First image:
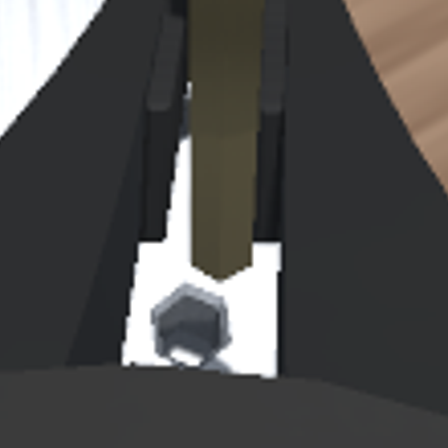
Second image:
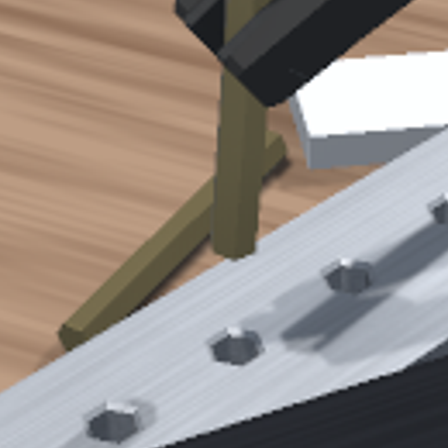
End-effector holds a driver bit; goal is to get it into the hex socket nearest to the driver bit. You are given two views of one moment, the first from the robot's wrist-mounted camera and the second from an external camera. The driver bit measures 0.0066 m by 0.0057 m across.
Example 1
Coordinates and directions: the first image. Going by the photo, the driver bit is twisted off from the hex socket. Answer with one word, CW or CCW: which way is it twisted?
CW

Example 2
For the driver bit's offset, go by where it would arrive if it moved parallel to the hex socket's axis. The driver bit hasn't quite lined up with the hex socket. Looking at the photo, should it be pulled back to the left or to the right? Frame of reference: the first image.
It should be pulled back to the left.

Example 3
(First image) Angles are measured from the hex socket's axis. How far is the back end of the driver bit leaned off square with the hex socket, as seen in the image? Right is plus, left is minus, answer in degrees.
-5.7°
